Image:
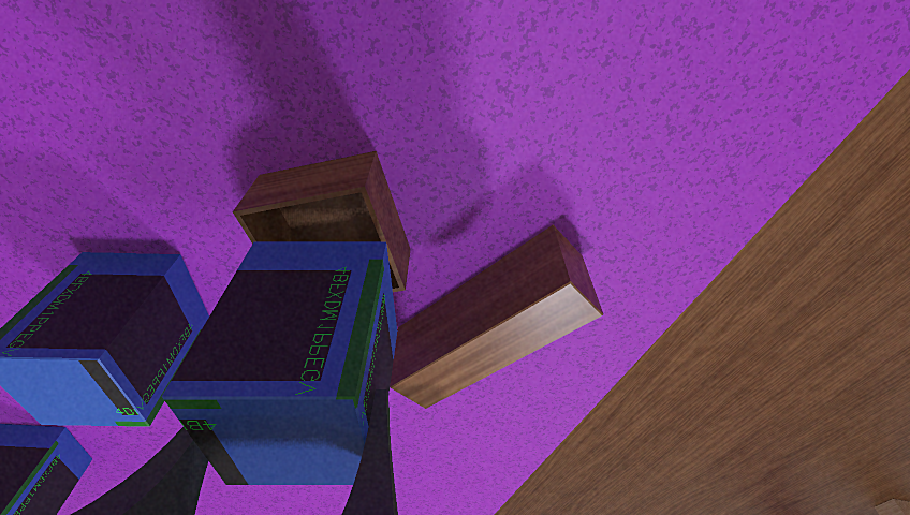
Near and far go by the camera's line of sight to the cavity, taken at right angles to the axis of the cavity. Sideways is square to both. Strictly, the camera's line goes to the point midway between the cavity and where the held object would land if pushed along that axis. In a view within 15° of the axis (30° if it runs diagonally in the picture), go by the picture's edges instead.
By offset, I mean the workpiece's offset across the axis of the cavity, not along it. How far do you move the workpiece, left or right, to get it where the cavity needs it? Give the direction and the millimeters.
7.2 mm left

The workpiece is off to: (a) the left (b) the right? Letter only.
b

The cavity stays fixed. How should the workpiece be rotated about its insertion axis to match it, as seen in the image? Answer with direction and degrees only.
counterclockwise 12 degrees

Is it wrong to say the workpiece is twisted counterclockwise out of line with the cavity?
Yes

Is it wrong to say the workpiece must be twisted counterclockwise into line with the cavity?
No

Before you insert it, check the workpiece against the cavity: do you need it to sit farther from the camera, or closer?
Closer

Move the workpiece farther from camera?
No

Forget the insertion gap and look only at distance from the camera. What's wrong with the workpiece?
Too far from the camera.
